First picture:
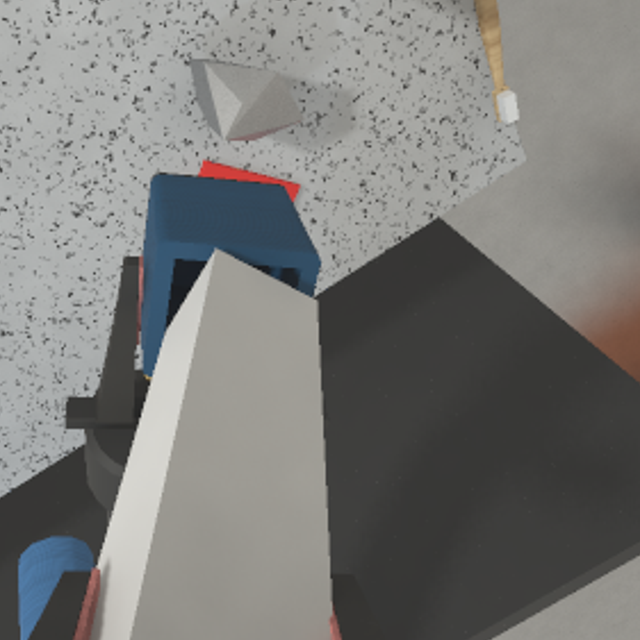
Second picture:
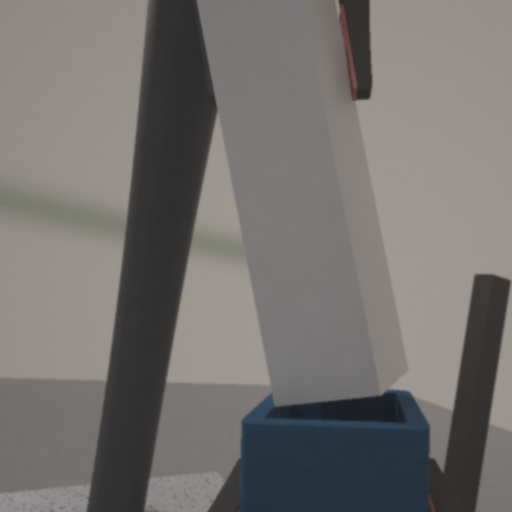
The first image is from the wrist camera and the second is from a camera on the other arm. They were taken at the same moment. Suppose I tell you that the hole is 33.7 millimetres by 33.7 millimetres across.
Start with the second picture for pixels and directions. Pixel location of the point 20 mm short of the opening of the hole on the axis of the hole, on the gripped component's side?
[340, 330]
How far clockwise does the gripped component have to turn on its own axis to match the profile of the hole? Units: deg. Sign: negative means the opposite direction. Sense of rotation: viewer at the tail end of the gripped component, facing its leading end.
-19
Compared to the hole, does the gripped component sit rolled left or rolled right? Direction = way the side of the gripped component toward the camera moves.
Left
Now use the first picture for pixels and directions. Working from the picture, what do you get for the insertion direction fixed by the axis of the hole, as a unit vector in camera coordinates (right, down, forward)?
[-0.09, -0.53, 0.85]
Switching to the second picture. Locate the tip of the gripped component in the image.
[346, 386]
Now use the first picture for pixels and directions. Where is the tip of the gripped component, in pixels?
[239, 317]
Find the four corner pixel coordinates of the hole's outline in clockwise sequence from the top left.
[174, 258], [301, 268], [277, 370], [160, 363]
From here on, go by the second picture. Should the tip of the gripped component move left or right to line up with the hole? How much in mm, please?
1.9 mm left
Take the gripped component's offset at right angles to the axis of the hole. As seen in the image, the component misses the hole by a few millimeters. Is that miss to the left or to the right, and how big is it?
To the right, 1.9 mm
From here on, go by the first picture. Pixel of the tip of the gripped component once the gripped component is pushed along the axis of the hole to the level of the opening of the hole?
[237, 308]
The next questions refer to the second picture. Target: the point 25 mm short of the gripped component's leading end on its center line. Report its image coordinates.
[329, 300]
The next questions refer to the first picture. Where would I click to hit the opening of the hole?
[228, 317]
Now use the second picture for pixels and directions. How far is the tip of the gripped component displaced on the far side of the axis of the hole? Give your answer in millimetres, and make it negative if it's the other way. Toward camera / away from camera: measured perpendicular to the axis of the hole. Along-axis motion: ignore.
+3.0
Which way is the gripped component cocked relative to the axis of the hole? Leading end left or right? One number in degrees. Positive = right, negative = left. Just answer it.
+12
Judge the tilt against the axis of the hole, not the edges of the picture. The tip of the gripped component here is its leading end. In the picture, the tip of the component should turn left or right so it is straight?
left
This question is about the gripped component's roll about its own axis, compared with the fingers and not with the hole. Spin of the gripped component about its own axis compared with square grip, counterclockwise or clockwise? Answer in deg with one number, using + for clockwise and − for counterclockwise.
+27
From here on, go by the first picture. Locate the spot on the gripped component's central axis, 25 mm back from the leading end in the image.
[231, 372]
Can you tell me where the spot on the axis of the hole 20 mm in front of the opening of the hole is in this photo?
[239, 362]
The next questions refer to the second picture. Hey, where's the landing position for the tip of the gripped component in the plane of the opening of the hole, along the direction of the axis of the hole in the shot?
[346, 401]
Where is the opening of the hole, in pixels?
[339, 403]
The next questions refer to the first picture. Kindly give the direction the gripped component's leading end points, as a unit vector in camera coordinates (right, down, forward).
[0.11, -0.50, 0.86]
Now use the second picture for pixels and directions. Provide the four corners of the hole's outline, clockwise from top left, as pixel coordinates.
[289, 389], [395, 392], [407, 423], [263, 418]
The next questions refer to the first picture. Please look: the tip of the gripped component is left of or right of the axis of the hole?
Right
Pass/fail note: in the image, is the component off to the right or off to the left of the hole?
Off to the right
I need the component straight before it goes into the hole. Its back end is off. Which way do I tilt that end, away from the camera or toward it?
Away from the camera.
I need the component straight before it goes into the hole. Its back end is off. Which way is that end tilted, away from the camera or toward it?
Toward the camera.
